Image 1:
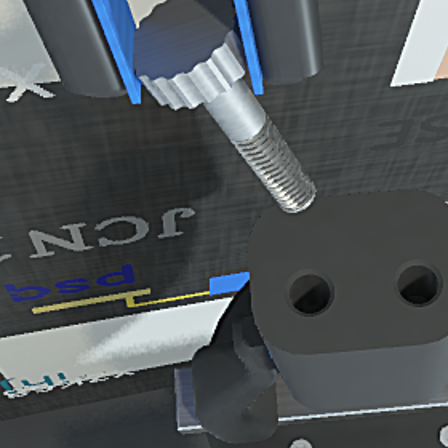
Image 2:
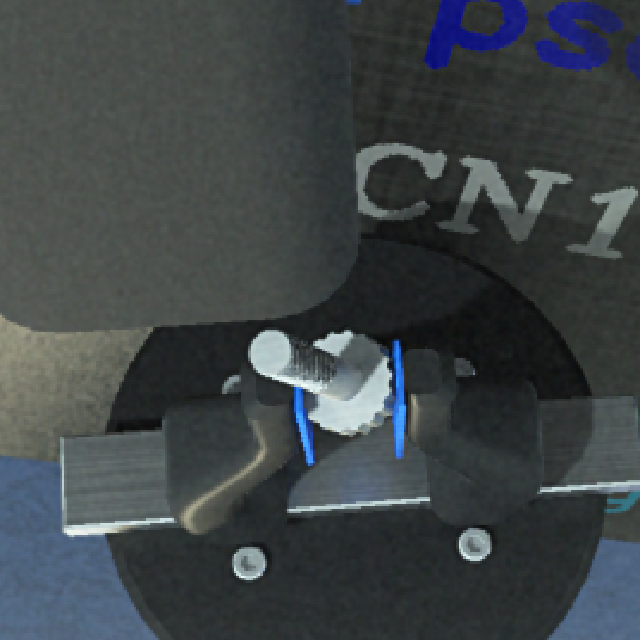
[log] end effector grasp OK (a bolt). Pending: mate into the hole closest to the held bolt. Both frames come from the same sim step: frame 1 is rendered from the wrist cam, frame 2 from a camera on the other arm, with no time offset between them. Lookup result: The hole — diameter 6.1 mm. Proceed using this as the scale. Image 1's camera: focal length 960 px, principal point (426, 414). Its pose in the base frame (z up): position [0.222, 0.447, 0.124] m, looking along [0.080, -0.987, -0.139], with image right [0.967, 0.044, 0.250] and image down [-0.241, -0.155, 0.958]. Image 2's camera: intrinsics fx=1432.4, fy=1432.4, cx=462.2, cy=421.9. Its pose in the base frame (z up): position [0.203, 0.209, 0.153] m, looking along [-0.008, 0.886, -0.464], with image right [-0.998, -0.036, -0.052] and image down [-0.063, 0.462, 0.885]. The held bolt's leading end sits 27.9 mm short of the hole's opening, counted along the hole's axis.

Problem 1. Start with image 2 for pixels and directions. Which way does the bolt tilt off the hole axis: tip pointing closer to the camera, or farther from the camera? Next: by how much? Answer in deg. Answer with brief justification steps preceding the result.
Tip at (270, 351)
20 mm back along its center line: (337, 378)
If it were straight, that would be at (285, 434)
The difference has a component of 38.0 px farther from the camera
At about 7.71 px/mm, that's 38.0 / 7.71 = 4.9 mm
Its back end leans asin(4.9 / 20) = 14° that way, so its tip points closer to the camera
So: Closer, 14°
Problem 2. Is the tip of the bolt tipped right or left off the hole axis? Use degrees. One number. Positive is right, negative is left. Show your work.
Tip at (270, 351)
20 mm back along its center line: (337, 378)
If it were straight, that would be at (285, 434)
The difference has a component of 60.9 px right
At about 8.65 px/mm, that's 60.9 / 8.65 = 7.0 mm
Its back end leans asin(7.0 / 20) = 20° that way, so its tip points left
So: -20
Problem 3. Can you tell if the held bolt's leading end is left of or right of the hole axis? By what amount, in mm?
Left, 0.9 mm
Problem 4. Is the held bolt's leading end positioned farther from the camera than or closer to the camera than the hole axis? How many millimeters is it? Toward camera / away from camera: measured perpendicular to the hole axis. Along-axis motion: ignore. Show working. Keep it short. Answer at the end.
Image 2: tip at (270, 351), hole at (257, 223)
Image 1: tip at (297, 196), hole at (309, 292)
Let g be the gap along the axis, d the offset away from image 2's camera, and s the offset to the right in image 2
s ≈ -0.9 mm
In image 2 it looks 13.2 mm out along the axis: 0.56 g - 0.83 d - 0.01 s = 13.2
In image 1 it looks 11.3 mm out along the axis: 0.32 g + 0.91 d + 0.27 s = 11.3
Solving: g = 27.8 mm, d = 2.9 mm
So: Farther, 2.9 mm
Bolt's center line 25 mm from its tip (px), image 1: (186, 39)
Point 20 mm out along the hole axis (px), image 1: (295, 243)
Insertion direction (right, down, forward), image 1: [-0.03, 0.19, 0.98]
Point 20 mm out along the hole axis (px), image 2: (276, 337)
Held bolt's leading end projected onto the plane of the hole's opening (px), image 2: (242, 197)
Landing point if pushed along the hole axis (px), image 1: (316, 273)
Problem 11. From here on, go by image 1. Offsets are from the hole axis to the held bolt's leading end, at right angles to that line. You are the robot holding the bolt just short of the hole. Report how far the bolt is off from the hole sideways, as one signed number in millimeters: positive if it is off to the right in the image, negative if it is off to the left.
+1.6 mm
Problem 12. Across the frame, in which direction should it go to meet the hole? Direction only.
left
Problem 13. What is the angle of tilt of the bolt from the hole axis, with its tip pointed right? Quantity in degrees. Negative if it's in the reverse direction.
16
